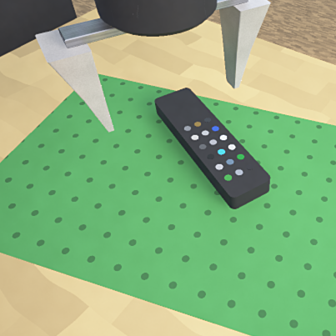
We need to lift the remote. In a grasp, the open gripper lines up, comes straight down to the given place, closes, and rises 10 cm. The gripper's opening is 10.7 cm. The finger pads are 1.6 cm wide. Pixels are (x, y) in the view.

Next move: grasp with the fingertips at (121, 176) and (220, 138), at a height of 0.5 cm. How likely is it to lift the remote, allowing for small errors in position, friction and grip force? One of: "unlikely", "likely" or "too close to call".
unlikely
